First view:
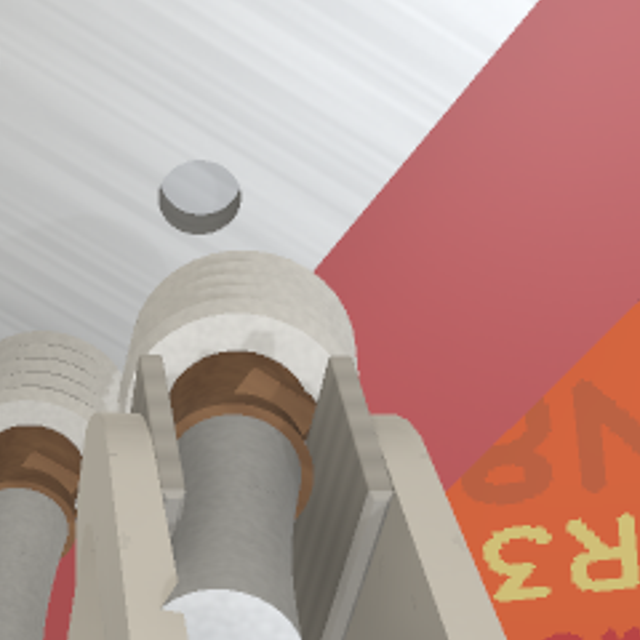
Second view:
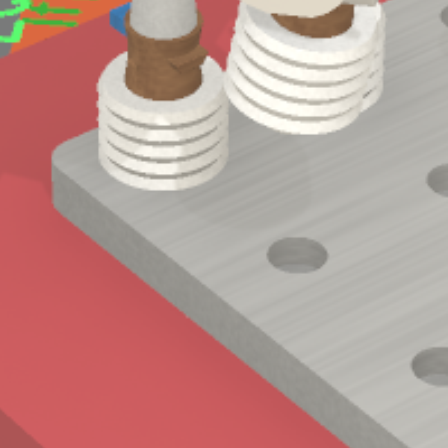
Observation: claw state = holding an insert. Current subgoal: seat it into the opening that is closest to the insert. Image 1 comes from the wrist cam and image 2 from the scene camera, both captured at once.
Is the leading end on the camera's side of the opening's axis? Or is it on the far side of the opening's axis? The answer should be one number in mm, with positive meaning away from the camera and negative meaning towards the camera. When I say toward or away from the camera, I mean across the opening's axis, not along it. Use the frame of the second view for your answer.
-4.5

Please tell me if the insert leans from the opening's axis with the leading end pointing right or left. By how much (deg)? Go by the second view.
Left, 9°

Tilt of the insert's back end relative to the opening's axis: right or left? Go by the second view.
Right
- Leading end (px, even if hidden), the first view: (242, 334)
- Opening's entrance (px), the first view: (199, 198)
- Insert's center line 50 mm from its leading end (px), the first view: (224, 605)
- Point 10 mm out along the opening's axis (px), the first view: (196, 238)
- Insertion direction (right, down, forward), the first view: [0.18, -0.54, 0.82]
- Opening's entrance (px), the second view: (297, 255)
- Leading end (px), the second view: (286, 118)
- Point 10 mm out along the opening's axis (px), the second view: (298, 202)
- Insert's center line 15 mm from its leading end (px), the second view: (305, 36)
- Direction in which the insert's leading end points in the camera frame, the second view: [-0.10, 0.79, 0.60]
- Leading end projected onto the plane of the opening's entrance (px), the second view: (282, 273)
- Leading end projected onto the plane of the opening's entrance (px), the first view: (244, 204)

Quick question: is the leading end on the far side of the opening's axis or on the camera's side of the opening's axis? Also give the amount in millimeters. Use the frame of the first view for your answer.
Far side, 0.7 mm
